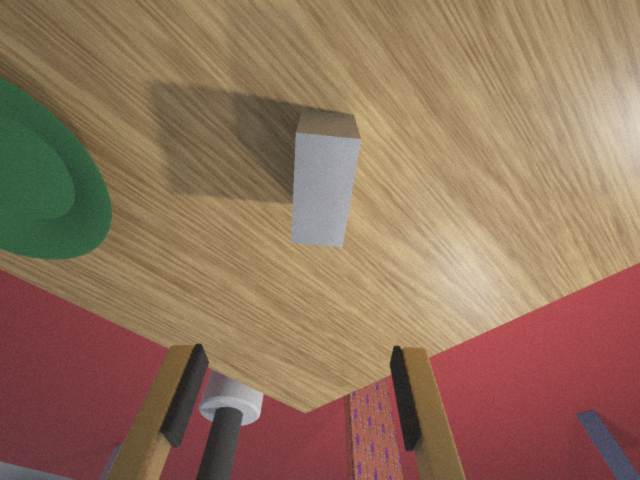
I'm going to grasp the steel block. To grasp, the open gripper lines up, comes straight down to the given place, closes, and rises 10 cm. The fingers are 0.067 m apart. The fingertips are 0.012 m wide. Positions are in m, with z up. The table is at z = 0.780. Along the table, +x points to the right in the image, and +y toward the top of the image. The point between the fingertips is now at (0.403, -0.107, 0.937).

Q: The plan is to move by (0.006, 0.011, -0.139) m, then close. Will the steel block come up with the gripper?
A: Yes.
